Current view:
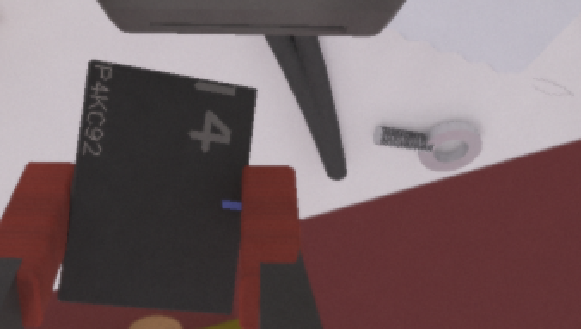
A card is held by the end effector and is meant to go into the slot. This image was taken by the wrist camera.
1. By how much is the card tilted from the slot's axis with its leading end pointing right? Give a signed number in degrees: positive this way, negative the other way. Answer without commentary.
6

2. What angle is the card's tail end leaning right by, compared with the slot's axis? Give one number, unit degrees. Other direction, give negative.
-6

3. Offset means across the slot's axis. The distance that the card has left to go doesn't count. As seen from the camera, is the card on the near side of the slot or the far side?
far

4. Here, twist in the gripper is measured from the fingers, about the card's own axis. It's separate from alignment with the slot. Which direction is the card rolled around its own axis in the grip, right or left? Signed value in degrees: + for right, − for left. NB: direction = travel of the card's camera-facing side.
22

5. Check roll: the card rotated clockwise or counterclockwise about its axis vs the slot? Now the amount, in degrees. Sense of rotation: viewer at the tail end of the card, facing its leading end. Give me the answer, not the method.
22° clockwise

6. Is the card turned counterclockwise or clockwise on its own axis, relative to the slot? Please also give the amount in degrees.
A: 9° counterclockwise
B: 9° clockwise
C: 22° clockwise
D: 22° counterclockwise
C

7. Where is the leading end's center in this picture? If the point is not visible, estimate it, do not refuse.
(175, 74)

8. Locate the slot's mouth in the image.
(246, 27)

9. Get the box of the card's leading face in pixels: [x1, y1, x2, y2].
[88, 58, 257, 89]

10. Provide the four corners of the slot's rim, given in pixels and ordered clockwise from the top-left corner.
(148, 23), (345, 26), (343, 30), (150, 28)

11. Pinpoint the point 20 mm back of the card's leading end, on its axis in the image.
(157, 219)

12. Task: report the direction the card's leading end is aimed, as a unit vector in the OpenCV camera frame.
[0.11, -0.99, 0.09]

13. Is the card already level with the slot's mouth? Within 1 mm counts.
No

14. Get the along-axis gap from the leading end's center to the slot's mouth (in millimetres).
4

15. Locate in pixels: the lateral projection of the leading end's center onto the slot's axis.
(246, 60)

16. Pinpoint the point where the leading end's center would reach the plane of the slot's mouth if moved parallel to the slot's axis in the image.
(175, 45)

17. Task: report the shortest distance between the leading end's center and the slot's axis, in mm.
16
